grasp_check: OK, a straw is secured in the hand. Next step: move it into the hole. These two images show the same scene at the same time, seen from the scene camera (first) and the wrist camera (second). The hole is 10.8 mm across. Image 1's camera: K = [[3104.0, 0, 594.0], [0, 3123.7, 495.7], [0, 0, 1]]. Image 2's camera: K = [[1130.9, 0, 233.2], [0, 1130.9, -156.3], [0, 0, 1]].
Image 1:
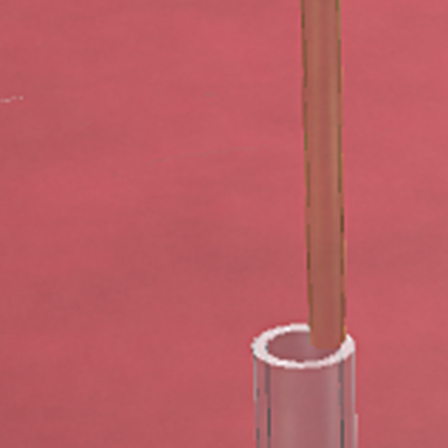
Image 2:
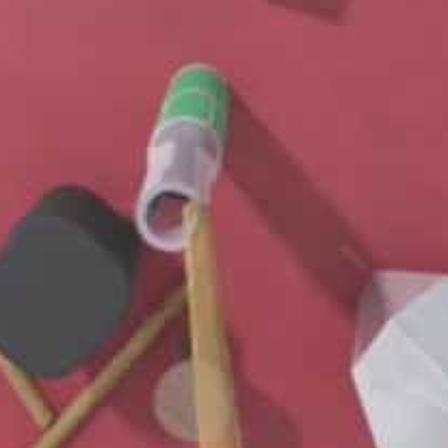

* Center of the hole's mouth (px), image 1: (303, 345)
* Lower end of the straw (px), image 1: (327, 339)
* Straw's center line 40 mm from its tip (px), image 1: (322, 80)
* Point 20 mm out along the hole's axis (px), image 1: (299, 215)
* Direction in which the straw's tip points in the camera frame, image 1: [-0.03, 0.84, 0.55]
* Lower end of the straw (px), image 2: (196, 212)
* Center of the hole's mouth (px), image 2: (171, 215)
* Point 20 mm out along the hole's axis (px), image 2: (163, 251)
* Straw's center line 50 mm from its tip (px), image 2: (207, 325)
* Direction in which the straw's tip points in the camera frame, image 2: [-0.07, -0.04, 1.00]
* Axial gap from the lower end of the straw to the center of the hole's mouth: 2.9 mm
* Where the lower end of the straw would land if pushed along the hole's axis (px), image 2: (196, 208)
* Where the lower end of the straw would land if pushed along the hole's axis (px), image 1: (327, 358)

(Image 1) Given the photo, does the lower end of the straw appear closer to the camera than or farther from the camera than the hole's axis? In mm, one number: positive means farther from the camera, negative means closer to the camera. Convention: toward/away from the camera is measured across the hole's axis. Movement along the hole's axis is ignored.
-4.4

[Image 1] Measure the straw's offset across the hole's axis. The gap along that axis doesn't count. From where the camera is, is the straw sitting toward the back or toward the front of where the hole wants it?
front

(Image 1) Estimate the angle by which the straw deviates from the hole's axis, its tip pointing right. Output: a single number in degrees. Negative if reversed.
0

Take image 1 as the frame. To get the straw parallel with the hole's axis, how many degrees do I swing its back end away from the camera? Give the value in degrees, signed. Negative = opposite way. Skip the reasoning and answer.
5

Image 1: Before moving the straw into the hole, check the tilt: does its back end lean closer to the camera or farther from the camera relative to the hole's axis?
Closer

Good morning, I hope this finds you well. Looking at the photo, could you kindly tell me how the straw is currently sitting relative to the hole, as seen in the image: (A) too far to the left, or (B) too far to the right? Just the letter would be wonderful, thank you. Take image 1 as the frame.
B
